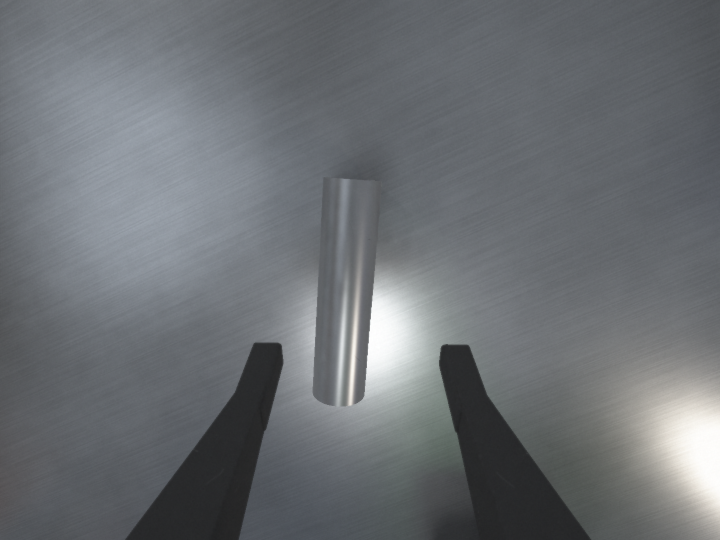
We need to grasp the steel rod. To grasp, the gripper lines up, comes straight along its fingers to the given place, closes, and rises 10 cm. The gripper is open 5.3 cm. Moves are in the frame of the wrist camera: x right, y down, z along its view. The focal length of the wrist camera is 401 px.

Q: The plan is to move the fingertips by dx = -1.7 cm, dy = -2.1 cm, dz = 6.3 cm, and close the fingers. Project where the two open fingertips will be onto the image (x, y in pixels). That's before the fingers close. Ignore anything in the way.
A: (273, 284) and (380, 285)

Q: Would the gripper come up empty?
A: No.

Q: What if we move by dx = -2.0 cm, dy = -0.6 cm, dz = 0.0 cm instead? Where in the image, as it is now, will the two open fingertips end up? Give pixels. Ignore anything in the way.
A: (222, 334) and (379, 336)

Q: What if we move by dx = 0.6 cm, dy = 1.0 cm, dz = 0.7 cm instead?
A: (302, 377) and (451, 379)

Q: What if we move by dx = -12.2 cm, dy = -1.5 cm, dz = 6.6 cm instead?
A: (65, 297) and (170, 298)

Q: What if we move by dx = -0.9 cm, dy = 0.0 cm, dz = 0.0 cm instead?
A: (256, 353) and (412, 355)

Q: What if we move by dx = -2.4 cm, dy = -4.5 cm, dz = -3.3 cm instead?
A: (163, 203) and (370, 205)

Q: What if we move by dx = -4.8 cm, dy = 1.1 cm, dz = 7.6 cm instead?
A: (219, 343) and (319, 344)

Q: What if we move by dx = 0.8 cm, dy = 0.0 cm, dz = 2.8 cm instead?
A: (316, 338) and (446, 339)

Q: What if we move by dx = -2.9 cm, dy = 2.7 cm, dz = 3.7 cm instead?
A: (231, 398) and (354, 400)
